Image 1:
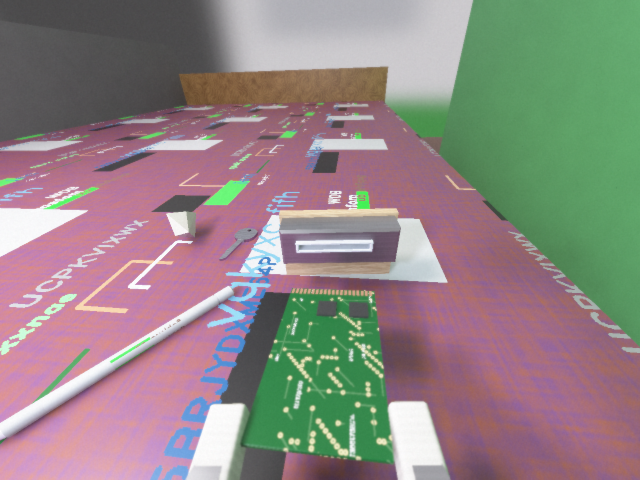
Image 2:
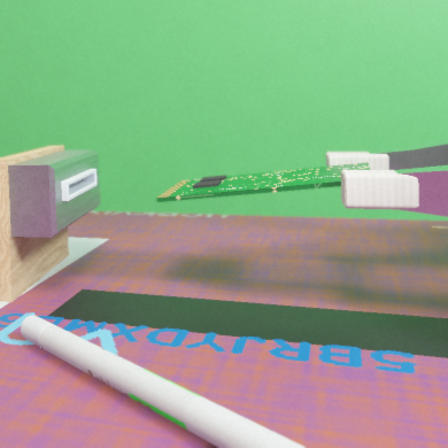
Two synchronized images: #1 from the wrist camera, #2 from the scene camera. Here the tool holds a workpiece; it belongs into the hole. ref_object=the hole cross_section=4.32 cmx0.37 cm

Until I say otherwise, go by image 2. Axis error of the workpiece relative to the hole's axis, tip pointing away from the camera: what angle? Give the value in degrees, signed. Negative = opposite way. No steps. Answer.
+6

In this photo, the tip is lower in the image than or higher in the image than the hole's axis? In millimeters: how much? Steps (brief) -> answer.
Tip at [169, 190], hole at [83, 183]
Gap along the axis ≈ 34.0 mm
Pushed straight in, it lands at [82, 190]
Its miss has a component of 6.9 px toward the bottom of the picture
Scale that way ≈ 2.53 px/mm
Offset = 6.9 / 2.53 = 2.7 mm
Answer: lower, 2.7 mm

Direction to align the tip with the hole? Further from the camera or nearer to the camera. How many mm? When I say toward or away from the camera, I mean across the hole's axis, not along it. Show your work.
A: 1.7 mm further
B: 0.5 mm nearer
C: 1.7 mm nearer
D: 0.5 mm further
Image 2: tip at [169, 190], hole at [83, 183]
Image 1: tip at [332, 290], hole at [334, 247]
Let g be the gap along the axis, d the offset away from image 2's camera, and s the offset downward in image 2
s ≈ 2.7 mm
In image 2 it looks 32.5 mm out along the axis: 0.97 g + 0.25 d = 32.5
In image 1 it looks -2.2 mm across the axis (right is positive): 0.98 d - 0.18 s = -2.2
Solving: g = 34.0 mm, d = -1.7 mm
Answer: A

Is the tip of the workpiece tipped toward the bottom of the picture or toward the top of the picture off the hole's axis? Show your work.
Tip at [169, 190]
50 mm back along its center line: [311, 177]
If it were straight, that would be at [313, 190]
The difference has a component of 13.4 px toward the top of the picture
At about 2.87 px/mm, that's 13.4 / 2.87 = 4.7 mm
Its back end leans asin(4.7 / 50) = 5° that way, so its tip points toward the bottom of the picture
Answer: down
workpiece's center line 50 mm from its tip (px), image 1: [321, 386]
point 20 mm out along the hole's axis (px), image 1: [335, 268]
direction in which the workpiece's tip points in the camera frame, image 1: [0.11, -0.46, 0.88]
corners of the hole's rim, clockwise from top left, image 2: [69, 186], [95, 173], [96, 182], [69, 196]
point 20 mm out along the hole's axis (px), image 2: [133, 183]
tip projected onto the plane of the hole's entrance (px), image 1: [330, 251]

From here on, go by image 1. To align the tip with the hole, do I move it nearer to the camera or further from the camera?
nearer

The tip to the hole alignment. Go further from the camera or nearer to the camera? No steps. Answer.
nearer

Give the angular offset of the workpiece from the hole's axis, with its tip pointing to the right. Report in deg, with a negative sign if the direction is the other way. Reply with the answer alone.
+5
